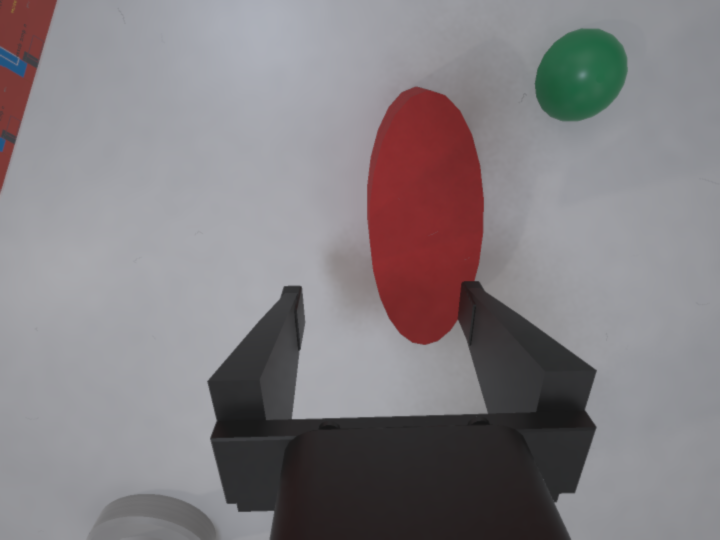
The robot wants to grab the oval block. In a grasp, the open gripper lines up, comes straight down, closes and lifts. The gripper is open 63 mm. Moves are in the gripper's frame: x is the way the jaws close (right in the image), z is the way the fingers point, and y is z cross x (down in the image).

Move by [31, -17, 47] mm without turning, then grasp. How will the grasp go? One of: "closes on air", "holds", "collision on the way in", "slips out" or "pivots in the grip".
collision on the way in

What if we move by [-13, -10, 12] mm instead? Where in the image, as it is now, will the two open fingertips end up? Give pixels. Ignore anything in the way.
[274, 270] and [424, 266]

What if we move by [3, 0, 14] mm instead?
[312, 288] and [457, 284]

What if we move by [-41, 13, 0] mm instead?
[208, 334] and [359, 329]

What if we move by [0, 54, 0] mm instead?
[313, 404] and [449, 400]
